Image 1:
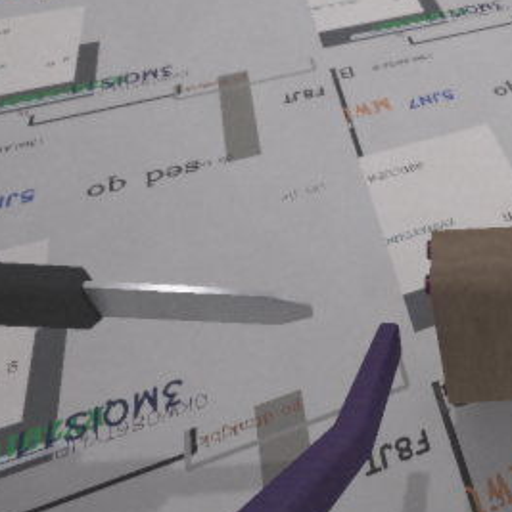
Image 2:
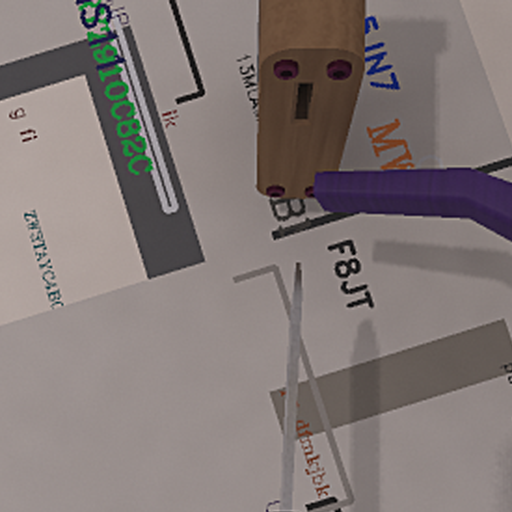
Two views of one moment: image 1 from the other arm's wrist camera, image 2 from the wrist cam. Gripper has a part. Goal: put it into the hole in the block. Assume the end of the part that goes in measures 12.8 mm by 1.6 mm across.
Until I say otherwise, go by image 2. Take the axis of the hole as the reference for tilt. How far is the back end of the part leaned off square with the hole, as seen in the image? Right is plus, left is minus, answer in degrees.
-2°

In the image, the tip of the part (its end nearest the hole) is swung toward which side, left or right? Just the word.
right

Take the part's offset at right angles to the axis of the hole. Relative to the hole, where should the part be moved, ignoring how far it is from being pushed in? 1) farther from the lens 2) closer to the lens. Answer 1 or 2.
2

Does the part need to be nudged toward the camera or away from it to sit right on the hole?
Toward it

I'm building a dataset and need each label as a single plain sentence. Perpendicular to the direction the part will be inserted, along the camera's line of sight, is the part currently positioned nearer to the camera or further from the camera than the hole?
It is positioned further from the camera.

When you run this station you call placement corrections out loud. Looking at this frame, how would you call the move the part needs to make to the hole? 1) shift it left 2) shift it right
2

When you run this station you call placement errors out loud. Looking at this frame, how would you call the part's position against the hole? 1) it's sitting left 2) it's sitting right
1

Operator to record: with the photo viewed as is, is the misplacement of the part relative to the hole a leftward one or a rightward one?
Leftward

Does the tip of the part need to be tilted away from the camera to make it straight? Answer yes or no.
no

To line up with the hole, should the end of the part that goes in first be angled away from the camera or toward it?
toward
